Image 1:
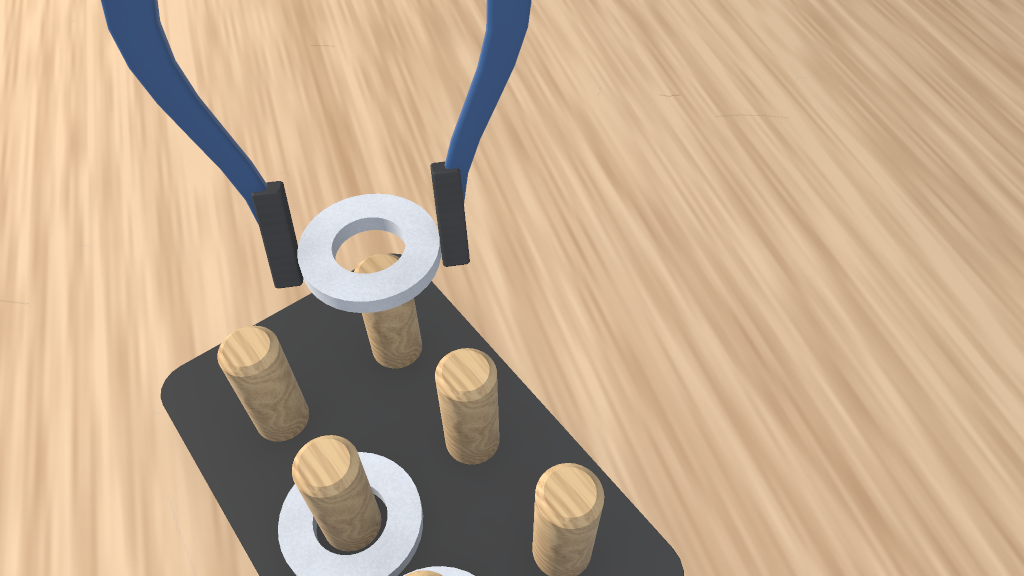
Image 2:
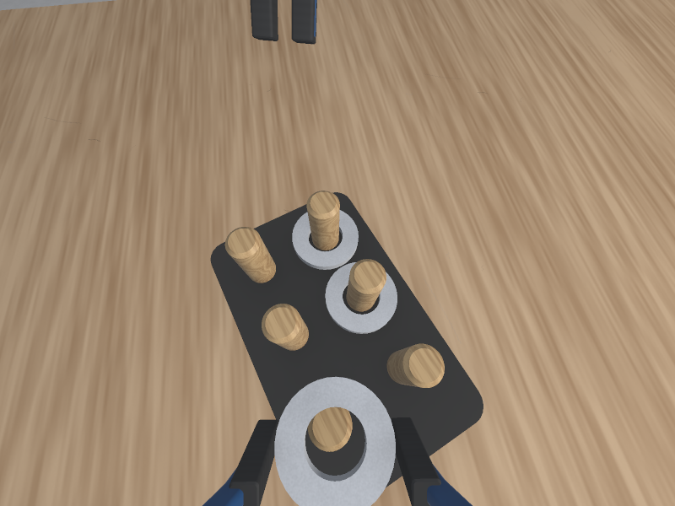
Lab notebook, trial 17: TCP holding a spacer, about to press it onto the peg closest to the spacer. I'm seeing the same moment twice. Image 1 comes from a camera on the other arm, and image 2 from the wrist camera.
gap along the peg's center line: 2.6 mm
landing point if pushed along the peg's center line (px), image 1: (373, 262)
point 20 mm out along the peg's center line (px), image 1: (370, 226)
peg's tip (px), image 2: (329, 426)
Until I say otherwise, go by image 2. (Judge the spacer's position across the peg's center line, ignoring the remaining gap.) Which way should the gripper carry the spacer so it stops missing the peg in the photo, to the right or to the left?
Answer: It should carry it to the left.
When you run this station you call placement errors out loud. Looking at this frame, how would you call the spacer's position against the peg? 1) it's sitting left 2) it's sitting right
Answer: 2
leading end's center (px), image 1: (371, 257)
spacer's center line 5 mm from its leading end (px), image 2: (335, 442)
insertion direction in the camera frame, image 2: [-0.01, 0.38, 0.92]
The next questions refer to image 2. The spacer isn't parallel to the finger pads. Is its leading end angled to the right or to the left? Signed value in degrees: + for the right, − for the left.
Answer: 0
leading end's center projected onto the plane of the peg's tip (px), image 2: (335, 437)
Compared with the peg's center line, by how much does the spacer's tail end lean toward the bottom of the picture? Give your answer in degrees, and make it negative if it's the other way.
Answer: 0
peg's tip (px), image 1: (380, 271)
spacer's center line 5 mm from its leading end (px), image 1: (369, 246)
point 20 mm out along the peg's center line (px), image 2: (328, 437)
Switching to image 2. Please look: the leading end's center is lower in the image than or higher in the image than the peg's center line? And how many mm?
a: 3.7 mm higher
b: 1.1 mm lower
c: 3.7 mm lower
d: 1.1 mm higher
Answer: c
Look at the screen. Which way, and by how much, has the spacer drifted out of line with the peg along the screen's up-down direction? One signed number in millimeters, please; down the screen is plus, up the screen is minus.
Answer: +3.7 mm
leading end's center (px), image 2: (335, 439)
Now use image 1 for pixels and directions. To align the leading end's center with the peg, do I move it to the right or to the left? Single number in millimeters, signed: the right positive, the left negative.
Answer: 1.5
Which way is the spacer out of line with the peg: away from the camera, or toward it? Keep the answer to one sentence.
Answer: It is out of line away from the camera.
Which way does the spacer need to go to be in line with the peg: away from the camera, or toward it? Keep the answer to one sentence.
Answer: It needs to go toward the camera.
